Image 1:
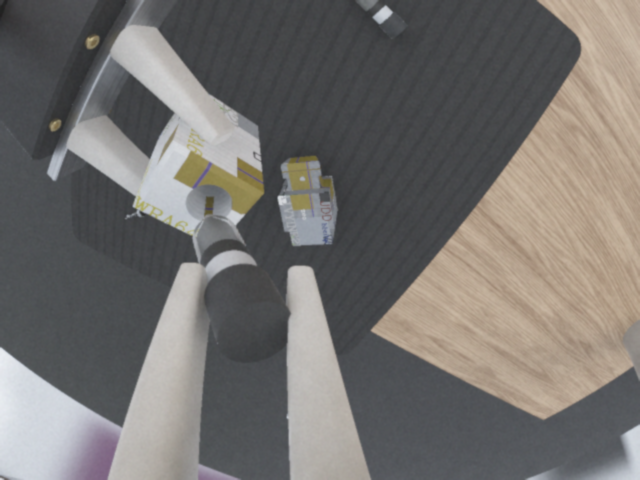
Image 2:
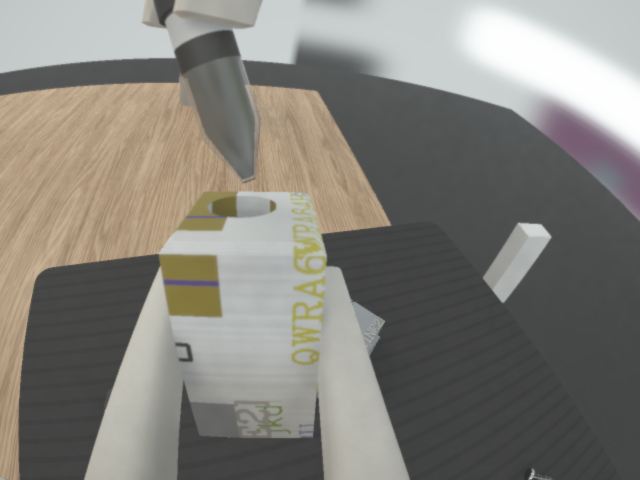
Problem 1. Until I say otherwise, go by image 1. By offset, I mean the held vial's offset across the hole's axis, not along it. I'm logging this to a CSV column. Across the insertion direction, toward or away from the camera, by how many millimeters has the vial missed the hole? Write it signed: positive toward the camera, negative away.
-2

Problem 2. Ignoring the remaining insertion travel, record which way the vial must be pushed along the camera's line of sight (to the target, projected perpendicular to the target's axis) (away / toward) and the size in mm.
Toward, 2 mm

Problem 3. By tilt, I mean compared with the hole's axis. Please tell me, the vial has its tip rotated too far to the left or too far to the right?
Too far to the left.

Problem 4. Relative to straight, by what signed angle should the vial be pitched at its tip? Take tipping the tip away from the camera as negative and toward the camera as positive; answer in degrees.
+15.9°

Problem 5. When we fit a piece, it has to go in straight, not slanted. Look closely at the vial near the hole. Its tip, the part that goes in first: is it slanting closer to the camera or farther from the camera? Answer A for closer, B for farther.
B

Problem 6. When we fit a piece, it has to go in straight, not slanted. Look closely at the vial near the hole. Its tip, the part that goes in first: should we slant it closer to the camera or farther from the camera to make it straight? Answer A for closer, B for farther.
A
